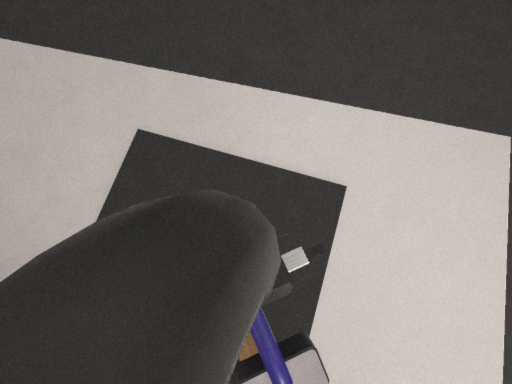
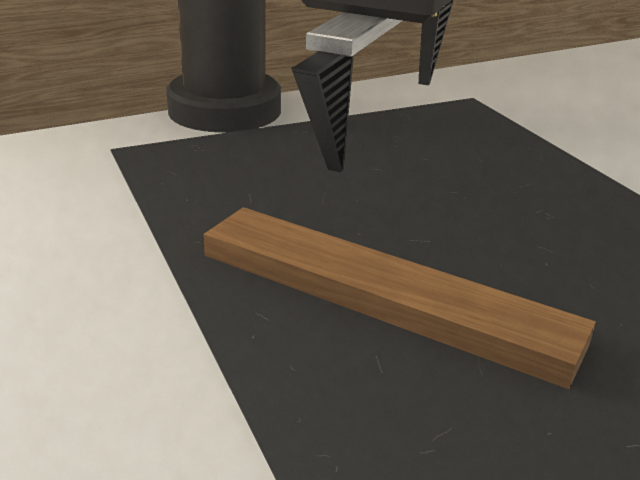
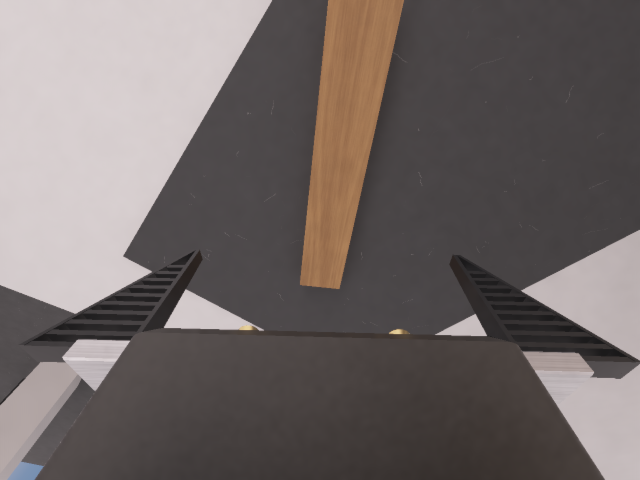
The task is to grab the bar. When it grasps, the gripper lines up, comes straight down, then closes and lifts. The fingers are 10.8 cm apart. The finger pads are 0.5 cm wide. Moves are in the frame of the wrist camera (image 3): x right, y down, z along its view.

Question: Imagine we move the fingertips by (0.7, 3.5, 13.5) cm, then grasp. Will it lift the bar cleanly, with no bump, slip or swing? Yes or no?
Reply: No

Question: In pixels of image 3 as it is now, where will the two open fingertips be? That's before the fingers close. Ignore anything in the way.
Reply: (272, 284) and (387, 286)

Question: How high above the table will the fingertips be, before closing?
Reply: 0.8 cm
